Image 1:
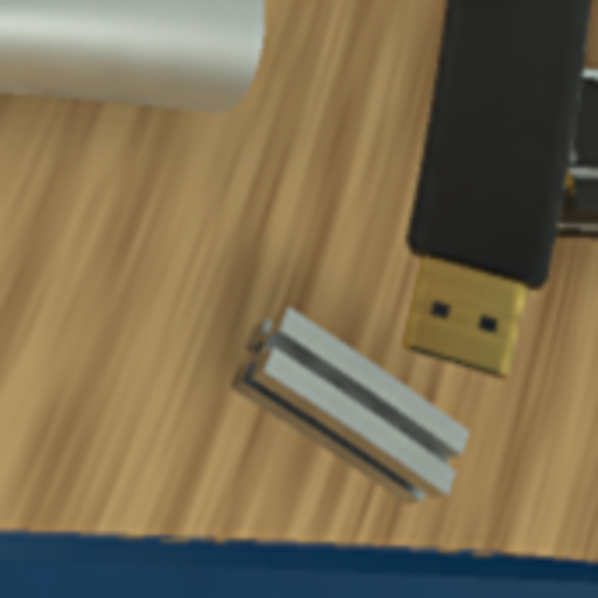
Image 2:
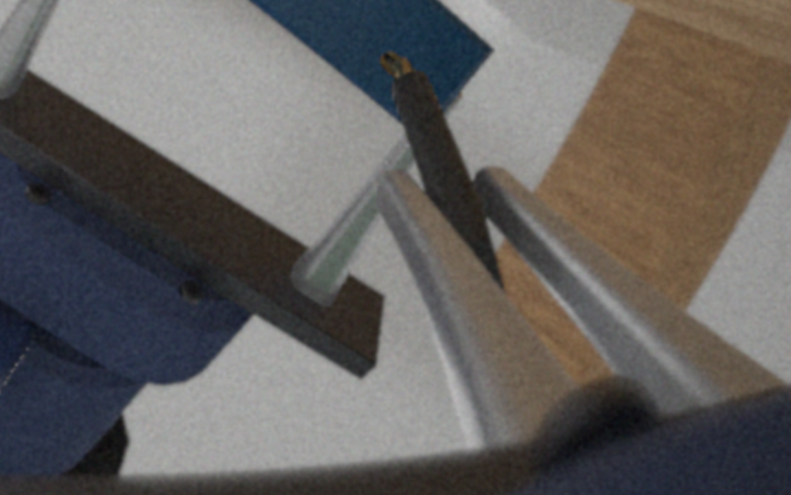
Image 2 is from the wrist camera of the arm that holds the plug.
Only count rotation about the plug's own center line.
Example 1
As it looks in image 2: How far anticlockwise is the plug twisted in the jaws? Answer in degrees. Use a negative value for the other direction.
+26
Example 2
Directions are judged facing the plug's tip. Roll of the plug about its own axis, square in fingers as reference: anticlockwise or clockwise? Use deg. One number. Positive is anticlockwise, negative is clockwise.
-26
